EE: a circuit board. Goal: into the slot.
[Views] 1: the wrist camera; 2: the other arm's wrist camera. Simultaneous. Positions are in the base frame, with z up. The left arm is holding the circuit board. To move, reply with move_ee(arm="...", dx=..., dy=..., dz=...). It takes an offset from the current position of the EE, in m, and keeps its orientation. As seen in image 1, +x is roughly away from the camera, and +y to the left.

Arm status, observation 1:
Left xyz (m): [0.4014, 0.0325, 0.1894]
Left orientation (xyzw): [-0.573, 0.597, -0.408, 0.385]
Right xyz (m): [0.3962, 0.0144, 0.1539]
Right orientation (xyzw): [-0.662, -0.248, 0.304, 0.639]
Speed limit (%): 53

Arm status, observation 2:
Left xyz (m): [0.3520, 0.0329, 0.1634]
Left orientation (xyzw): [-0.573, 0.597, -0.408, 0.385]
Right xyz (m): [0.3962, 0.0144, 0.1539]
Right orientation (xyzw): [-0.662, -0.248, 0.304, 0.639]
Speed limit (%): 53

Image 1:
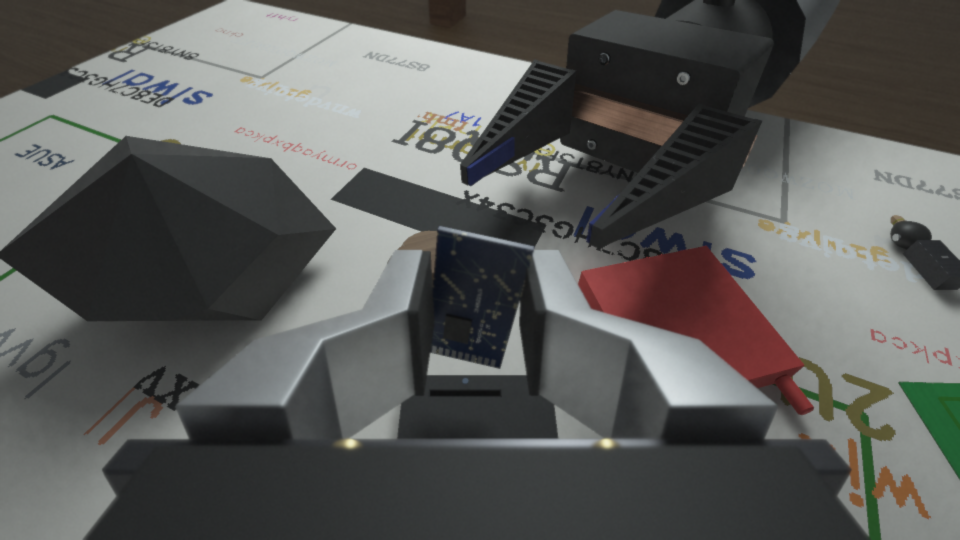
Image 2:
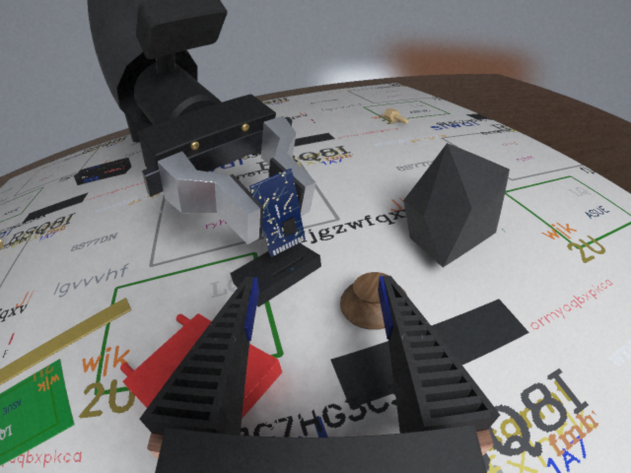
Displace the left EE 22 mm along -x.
move_ee(arm="left", dx=-0.0220, dy=0.0000, dz=0.0000)
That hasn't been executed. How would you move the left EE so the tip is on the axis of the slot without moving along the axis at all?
move_ee(arm="left", dx=-0.0037, dy=0.0000, dz=0.0000)
